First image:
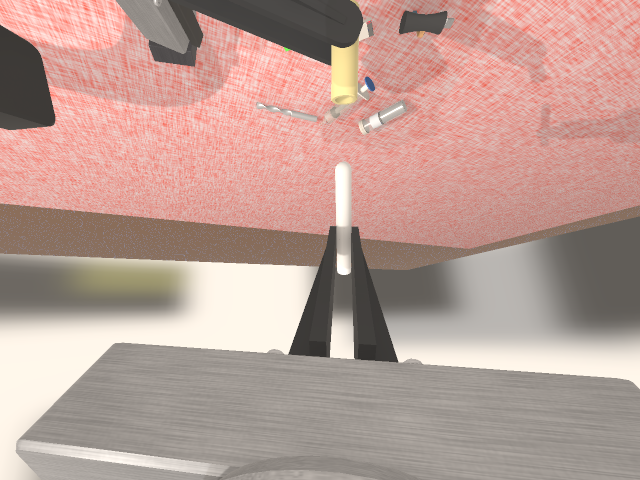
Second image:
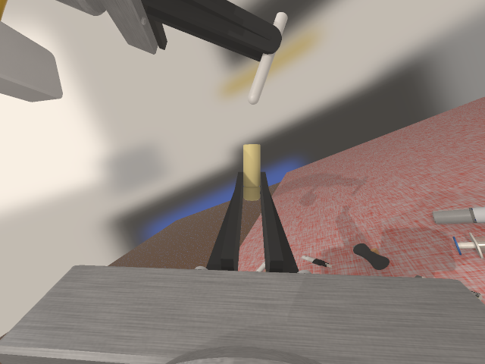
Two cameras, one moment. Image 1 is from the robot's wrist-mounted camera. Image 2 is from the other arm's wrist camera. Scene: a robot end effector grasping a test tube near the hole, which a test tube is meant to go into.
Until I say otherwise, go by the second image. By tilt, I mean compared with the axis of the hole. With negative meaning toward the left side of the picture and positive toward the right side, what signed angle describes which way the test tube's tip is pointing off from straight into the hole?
-19°

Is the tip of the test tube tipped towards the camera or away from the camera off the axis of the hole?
Towards

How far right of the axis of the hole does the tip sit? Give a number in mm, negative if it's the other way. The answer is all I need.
-0.2

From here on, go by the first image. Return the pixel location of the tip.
x=343, y=162

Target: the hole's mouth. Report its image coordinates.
x=344, y=100

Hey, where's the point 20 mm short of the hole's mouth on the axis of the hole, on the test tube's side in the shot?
x=343, y=142

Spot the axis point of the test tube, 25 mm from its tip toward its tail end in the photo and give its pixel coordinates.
x=343, y=208

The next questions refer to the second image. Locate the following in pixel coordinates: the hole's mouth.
x=251, y=144

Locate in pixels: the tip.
x=251, y=103

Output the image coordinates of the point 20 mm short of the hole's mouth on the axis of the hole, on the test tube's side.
x=251, y=117

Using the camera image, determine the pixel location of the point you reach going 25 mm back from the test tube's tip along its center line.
x=262, y=71

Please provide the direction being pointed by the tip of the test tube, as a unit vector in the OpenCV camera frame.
[-0.33, 0.94, 0.02]

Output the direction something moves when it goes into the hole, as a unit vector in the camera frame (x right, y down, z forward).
[0.01, 0.99, 0.11]

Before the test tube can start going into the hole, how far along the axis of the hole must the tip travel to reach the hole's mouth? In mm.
29.7 mm

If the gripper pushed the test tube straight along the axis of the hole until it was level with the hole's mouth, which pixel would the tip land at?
x=251, y=144

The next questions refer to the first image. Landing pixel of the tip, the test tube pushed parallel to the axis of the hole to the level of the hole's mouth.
x=344, y=99

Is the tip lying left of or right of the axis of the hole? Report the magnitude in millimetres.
0.0 mm
